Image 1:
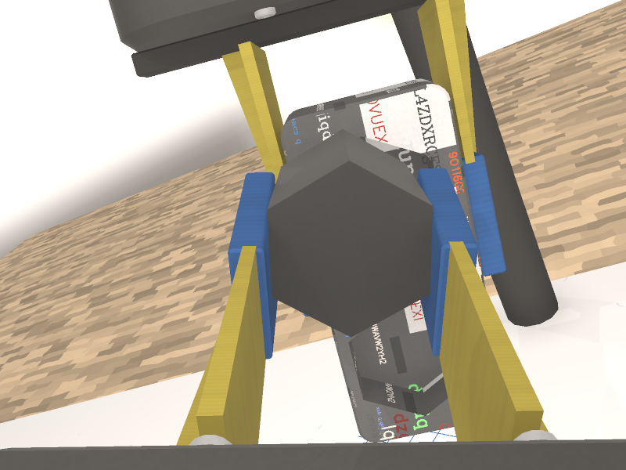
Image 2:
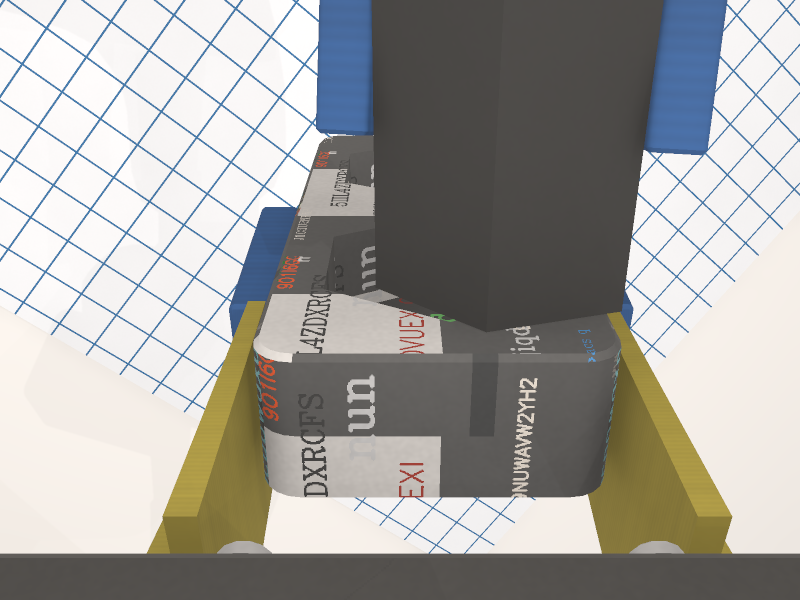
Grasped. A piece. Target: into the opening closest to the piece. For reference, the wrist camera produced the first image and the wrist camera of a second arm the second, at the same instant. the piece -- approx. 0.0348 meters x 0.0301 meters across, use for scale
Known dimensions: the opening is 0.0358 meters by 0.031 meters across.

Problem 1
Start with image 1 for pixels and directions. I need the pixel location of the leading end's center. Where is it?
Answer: (343, 199)
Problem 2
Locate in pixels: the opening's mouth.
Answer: (377, 206)
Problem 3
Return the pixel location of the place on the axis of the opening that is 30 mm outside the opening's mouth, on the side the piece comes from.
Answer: (389, 244)
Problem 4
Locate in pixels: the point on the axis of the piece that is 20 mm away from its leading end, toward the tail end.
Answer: (346, 222)
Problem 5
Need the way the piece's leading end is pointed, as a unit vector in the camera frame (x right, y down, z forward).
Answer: [0.02, -0.30, 0.95]
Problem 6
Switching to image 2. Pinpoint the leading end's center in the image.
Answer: (502, 271)
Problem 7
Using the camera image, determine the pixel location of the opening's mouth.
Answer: (443, 260)
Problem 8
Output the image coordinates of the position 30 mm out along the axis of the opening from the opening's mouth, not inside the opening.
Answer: (448, 30)
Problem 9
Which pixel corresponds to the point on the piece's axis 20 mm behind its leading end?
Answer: (511, 120)
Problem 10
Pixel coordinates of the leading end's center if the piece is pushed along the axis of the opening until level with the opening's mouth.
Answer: (502, 272)
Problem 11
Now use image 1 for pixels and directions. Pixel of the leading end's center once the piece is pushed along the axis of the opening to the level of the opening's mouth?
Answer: (343, 199)
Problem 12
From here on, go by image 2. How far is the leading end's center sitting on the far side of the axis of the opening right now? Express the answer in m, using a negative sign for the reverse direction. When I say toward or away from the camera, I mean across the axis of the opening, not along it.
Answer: -0.0029
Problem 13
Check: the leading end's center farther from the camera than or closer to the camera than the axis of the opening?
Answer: Closer
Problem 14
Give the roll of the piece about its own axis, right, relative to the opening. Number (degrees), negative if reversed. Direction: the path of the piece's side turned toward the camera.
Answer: -13
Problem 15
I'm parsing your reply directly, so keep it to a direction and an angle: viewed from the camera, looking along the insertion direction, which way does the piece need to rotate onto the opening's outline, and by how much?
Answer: counterclockwise 13°
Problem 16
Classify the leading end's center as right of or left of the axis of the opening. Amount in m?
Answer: 0.0080 m right
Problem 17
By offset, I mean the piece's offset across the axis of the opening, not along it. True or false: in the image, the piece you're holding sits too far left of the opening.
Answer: False
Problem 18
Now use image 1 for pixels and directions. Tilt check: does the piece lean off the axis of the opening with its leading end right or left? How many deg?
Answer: 0°
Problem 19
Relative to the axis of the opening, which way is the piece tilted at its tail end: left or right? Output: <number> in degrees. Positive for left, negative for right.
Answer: 0
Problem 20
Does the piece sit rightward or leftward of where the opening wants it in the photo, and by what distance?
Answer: Leftward, 7.7 mm
